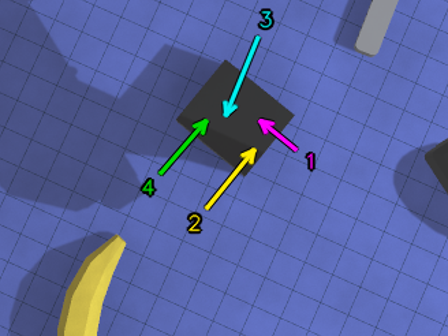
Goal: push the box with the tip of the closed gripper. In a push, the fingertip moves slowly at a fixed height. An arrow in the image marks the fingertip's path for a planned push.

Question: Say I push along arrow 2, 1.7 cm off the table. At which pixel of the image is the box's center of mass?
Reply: (235, 119)

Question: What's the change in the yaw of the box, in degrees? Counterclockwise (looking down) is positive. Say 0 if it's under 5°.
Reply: 26
